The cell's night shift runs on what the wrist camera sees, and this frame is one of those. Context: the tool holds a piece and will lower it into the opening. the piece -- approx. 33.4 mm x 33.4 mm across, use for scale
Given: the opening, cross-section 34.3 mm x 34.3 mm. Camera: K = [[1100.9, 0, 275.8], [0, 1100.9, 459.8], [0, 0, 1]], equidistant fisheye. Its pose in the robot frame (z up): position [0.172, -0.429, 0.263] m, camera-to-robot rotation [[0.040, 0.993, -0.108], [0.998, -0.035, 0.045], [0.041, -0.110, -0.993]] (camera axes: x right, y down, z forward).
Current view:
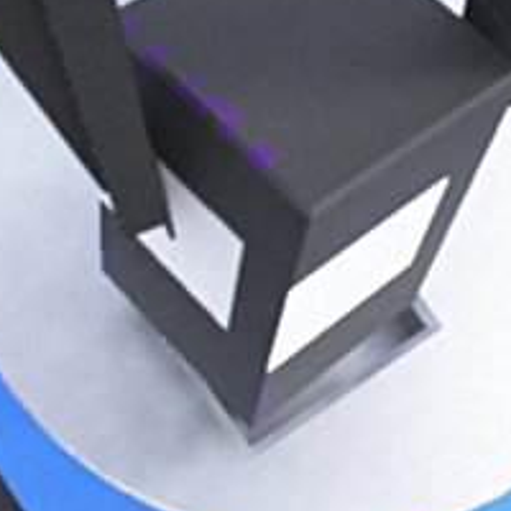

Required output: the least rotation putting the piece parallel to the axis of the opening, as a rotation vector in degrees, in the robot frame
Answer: [6, 14, 0]
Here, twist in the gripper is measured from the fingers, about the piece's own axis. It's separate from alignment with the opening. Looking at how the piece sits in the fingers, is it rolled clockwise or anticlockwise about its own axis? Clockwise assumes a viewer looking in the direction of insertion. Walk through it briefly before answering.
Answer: Across its leading end, its midline runs from (189, 216) to (332, 362)
Square in the fingers, that would run from (221, 202) to (299, 379)
So it's rolled about 21° anticlockwise
Final answer: Anticlockwise
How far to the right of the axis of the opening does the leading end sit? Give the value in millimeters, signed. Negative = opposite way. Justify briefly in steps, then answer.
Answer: Leading end at (258, 287), opening at (278, 295)
Gap along the axis ≈ 9.4 mm
Pushed straight in, it lands at (257, 302)
Its miss has a component of 21.4 px to the left
Scale that way ≈ 6.35 px/mm
Offset = 21.4 / 6.35 = 3.4 mm
Final answer: -3.4
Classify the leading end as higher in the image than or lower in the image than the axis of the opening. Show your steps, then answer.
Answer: Leading end at (258, 287), opening at (278, 295)
Gap along the axis ≈ 9.4 mm
Pushed straight in, it lands at (257, 302)
Its miss has a component of 7.0 px toward the bottom of the picture
Scale that way ≈ 6.13 px/mm
Offset = 7.0 / 6.13 = 1.1 mm
Final answer: Lower
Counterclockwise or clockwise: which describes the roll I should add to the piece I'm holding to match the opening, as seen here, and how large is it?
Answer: Clockwise, 6°.
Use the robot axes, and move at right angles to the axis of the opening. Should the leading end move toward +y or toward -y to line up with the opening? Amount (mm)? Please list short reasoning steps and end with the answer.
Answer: Move to the right ≈ 3.4 mm, along [0.04, 1.00, 0.00]
Move toward the bottom of the picture ≈ -1.1 mm, along [1.00, -0.04, 0.00]
y: 3.4 × 1.0 + -1.1 × -0.04 = 3.4 mm
Final answer: 3.4 mm +y
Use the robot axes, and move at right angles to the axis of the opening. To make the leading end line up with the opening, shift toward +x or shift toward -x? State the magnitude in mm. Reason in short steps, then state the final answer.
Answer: Move to the right ≈ 3.4 mm, along [0.04, 1.00, 0.00]
Move toward the bottom of the picture ≈ -1.1 mm, along [1.00, -0.04, 0.00]
x: 3.4 × 0.04 + -1.1 × 1.0 = -1.0 mm
Final answer: 1.0 mm -x
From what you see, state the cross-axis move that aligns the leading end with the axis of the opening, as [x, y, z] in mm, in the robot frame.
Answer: [-1.0, 3.4, 0.0]
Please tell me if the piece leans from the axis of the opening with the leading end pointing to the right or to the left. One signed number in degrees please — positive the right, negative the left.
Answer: -5
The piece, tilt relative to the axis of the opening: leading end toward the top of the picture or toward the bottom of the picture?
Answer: Down
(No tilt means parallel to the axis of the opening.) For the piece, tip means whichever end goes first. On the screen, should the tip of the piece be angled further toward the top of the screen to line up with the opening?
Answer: Yes
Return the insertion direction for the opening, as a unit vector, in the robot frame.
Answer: [0.00, 0.00, -1.00]
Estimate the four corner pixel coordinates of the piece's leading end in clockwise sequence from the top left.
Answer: (107, 272), (266, 165), (407, 303), (250, 426)
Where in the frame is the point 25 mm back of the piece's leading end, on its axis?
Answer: (281, 191)
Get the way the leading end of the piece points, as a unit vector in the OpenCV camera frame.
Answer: [-0.13, 0.36, 0.93]
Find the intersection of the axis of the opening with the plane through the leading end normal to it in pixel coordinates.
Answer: (281, 279)
